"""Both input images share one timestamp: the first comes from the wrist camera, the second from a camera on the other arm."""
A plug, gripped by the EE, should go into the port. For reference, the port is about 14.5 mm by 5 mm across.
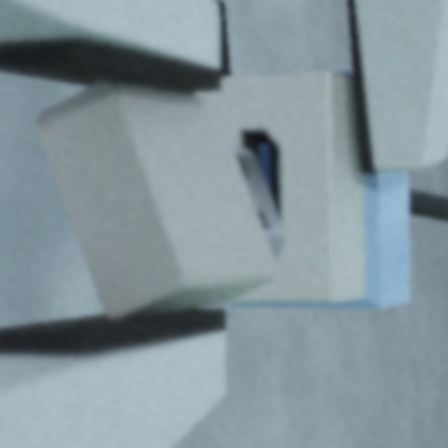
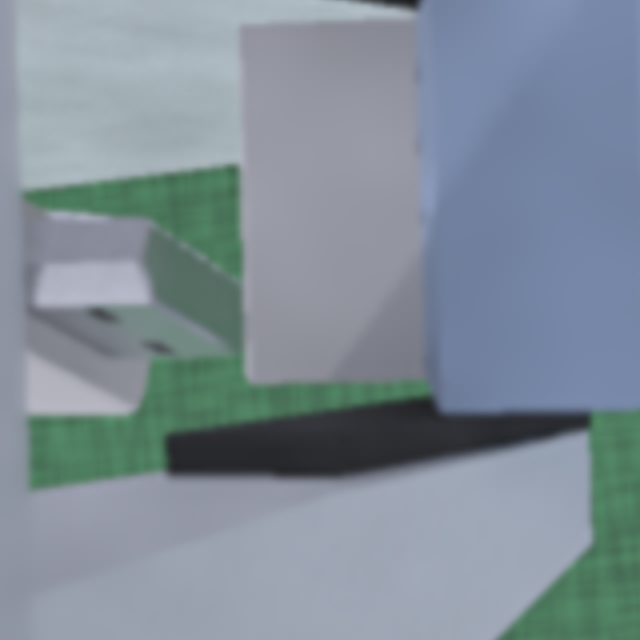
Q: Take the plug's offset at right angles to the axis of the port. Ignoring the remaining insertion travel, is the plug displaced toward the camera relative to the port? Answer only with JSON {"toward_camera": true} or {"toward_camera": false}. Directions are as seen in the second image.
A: {"toward_camera": false}

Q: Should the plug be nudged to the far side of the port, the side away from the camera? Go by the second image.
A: No

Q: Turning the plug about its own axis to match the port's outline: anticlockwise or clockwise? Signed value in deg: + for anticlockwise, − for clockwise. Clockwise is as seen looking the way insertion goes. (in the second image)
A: -22

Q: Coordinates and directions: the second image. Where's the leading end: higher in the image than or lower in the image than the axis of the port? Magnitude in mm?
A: Lower, 5.1 mm

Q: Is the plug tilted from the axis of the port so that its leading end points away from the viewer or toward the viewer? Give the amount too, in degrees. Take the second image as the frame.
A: 0°
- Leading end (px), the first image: (254, 202)
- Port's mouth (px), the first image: (261, 188)
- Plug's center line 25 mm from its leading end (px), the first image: (125, 200)
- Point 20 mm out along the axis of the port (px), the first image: (173, 184)
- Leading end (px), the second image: (204, 295)
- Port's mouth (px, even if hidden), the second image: (365, 206)
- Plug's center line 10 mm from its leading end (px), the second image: (51, 298)
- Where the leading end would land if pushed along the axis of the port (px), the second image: (383, 291)
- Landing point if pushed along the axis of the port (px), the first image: (299, 203)

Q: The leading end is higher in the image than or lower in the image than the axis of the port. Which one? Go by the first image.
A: Lower
